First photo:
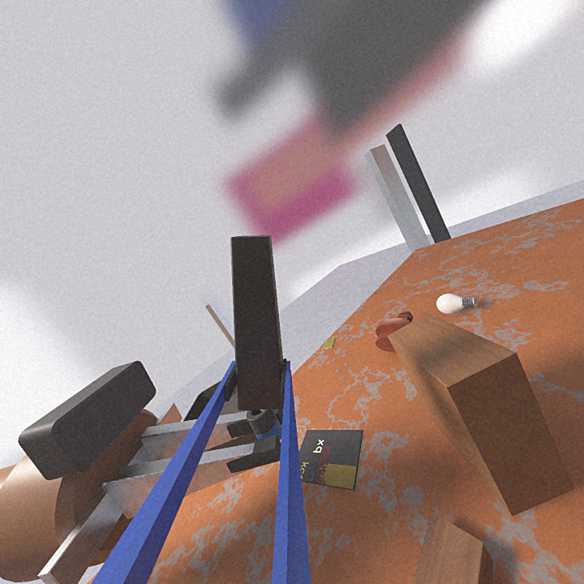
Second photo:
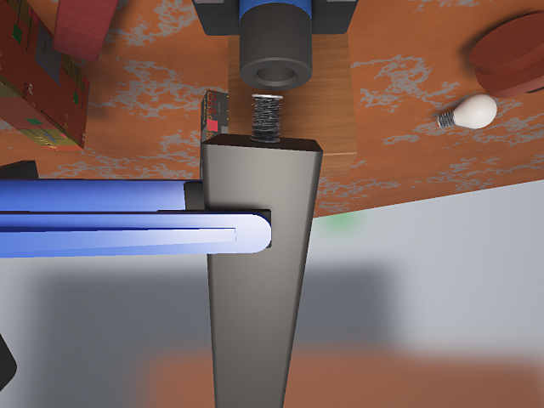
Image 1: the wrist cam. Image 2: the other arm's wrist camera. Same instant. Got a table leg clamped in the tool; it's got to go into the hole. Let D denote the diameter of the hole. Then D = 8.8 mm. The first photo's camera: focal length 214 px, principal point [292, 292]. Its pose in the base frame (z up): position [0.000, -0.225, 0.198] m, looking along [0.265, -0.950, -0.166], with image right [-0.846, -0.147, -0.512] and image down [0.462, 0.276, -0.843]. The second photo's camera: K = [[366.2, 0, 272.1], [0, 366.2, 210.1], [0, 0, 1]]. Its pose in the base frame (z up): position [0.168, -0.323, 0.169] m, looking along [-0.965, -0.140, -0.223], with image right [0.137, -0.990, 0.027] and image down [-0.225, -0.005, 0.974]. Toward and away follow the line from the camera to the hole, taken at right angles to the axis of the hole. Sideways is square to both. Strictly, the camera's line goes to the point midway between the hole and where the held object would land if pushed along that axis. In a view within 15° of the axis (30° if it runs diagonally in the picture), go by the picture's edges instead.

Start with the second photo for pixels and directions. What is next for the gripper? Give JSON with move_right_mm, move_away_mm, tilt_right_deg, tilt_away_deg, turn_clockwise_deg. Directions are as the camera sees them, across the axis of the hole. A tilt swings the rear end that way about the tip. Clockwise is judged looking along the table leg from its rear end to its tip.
{"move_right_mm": 2.0, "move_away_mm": -6.0, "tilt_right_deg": 4, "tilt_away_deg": -21, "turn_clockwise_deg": 0}
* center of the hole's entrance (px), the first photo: [257, 409]
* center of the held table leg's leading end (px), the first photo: [264, 406]
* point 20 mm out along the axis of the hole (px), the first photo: [244, 384]
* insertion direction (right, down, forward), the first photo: [0.38, 0.90, 0.20]
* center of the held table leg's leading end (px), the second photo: [267, 94]
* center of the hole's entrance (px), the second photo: [275, 76]
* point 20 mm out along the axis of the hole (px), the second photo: [276, 162]
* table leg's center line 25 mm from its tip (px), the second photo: [262, 192]
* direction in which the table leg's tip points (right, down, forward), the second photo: [0.06, -0.96, -0.29]
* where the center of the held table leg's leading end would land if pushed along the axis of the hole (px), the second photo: [267, 87]
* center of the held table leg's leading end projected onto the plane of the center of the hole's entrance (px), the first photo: [265, 408]
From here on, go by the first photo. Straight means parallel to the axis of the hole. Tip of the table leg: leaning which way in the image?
Left
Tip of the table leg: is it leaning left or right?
Left.
